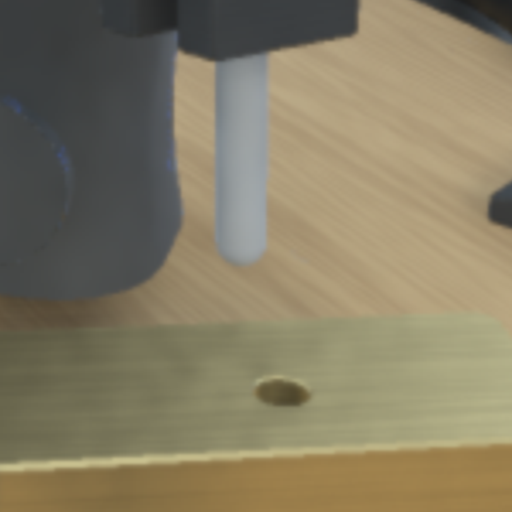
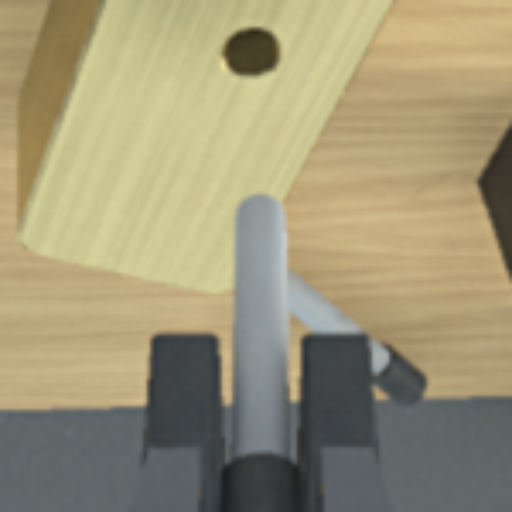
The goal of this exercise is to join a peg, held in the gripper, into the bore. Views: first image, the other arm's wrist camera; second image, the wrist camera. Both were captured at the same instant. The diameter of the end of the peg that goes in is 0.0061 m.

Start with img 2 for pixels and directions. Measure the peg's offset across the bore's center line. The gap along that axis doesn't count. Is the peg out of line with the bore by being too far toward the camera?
No

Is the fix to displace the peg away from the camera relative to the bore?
No

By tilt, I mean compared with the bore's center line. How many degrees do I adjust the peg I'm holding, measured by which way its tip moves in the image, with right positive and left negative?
-6.6°

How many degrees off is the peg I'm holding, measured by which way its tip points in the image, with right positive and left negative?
6.6°

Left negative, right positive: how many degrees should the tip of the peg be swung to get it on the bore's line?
-6.6°

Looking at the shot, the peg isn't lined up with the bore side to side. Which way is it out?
Left

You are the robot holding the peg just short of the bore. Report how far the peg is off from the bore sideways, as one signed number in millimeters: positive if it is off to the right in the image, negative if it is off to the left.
-2.3 mm
